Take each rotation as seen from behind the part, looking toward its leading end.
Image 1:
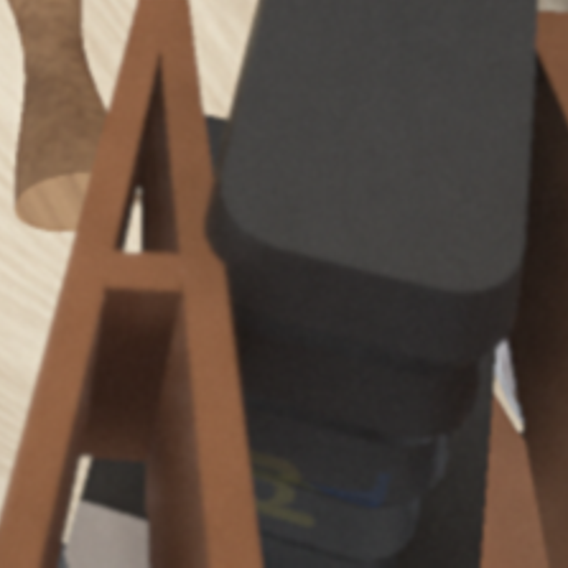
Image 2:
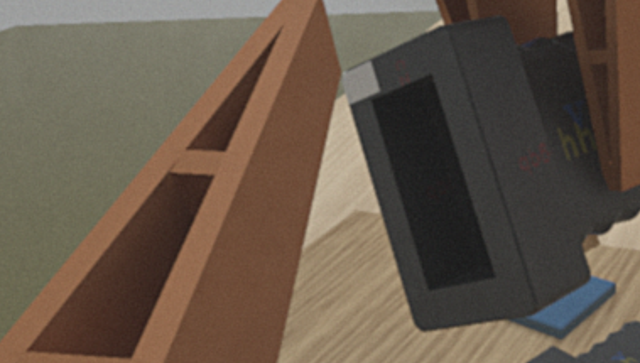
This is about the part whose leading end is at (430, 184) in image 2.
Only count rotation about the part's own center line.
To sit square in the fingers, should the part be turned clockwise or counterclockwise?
counterclockwise

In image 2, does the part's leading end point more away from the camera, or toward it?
toward

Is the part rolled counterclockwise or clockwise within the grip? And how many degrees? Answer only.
15° clockwise
